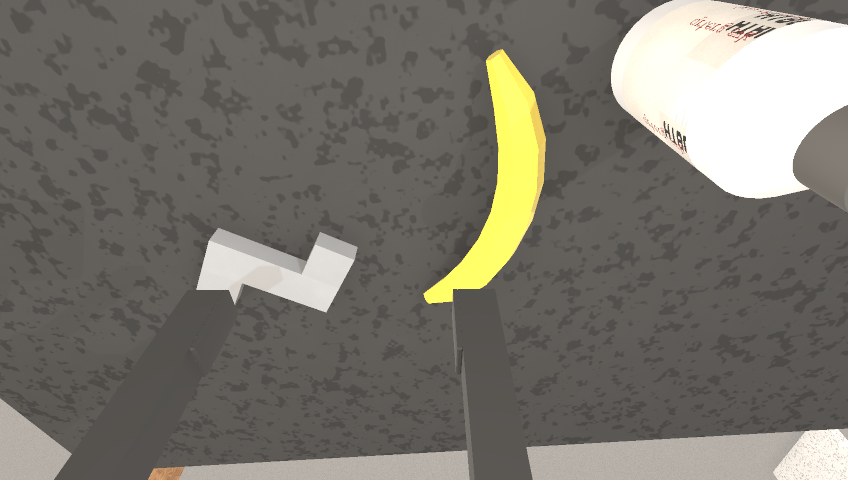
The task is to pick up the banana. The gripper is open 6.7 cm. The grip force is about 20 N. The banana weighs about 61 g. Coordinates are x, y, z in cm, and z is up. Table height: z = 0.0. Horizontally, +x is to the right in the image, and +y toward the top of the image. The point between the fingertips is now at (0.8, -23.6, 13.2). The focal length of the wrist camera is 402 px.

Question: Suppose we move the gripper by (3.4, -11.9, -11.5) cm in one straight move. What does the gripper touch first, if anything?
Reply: Nothing

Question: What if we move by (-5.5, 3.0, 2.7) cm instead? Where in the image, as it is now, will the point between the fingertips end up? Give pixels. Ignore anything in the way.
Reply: (42, 290)

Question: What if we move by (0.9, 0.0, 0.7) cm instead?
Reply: (371, 318)

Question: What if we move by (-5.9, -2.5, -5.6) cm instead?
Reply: (241, 252)

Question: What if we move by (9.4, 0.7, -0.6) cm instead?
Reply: (650, 273)

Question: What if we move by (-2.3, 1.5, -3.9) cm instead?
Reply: (293, 194)

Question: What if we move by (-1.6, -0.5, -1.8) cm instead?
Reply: (308, 275)

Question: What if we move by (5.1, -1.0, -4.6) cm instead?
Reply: (487, 241)
